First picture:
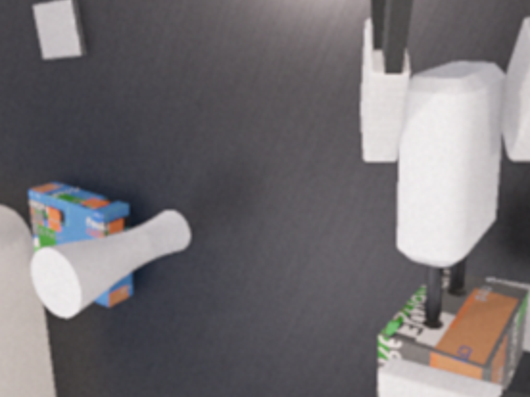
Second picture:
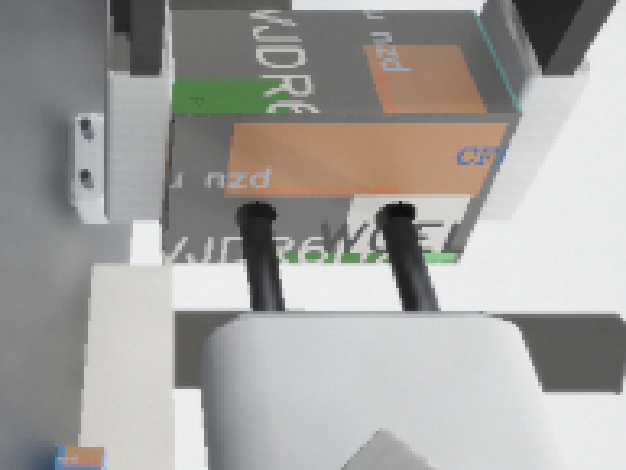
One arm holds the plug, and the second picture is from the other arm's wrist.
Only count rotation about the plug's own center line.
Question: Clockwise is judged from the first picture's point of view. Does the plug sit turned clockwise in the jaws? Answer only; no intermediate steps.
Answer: Yes
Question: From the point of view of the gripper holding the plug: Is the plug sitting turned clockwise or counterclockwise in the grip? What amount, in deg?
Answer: Clockwise, 32 degrees
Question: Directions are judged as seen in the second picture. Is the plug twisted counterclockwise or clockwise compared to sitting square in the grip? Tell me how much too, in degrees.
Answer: Clockwise, 32 degrees
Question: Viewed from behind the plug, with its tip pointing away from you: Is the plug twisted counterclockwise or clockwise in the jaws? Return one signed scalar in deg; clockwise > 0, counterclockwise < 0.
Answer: 32
